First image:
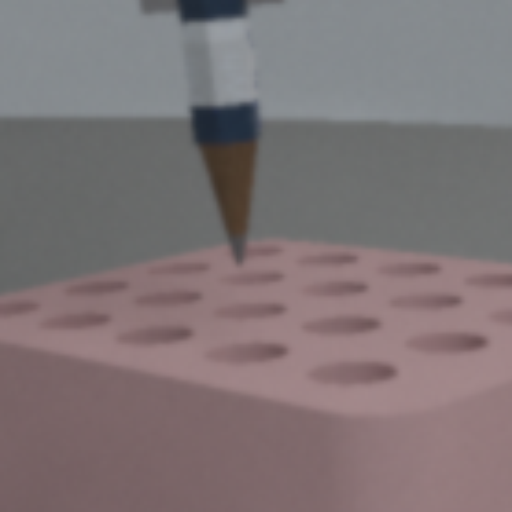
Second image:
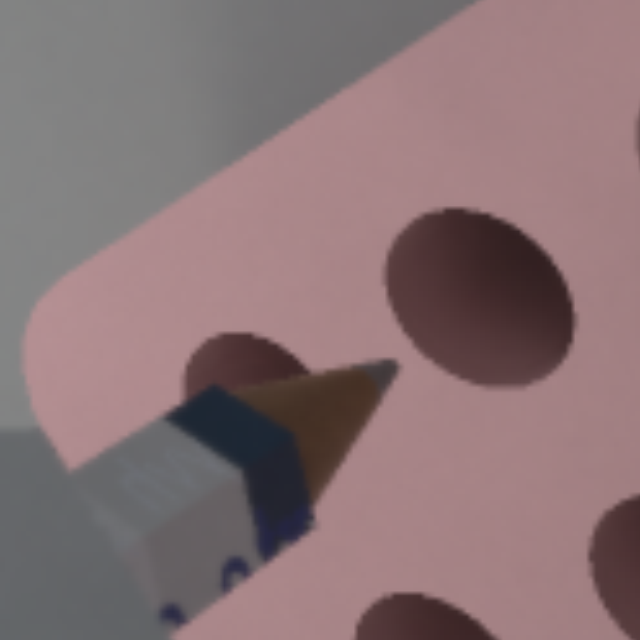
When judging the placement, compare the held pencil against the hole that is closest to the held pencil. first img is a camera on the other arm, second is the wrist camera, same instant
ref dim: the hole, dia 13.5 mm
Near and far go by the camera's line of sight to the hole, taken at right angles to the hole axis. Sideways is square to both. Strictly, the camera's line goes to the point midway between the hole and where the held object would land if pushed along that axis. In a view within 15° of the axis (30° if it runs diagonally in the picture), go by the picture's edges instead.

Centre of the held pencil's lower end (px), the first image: x=239, y=264
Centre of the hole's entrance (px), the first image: x=246, y=352
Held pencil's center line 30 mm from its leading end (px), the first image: x=220, y=73
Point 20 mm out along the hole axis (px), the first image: x=237, y=227
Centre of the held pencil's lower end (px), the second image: x=391, y=366
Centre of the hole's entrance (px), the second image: x=476, y=298
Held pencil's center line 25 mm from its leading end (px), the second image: x=187, y=504
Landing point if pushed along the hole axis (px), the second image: x=476, y=297
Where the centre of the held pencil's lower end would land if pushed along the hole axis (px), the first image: x=246, y=352

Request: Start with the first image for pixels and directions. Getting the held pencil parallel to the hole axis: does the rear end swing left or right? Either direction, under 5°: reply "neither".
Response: neither

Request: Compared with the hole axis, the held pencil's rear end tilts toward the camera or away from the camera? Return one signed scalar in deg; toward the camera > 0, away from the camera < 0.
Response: 3

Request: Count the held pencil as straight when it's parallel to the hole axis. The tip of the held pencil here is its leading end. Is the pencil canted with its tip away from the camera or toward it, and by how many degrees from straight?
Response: Tip away from the camera, 3°
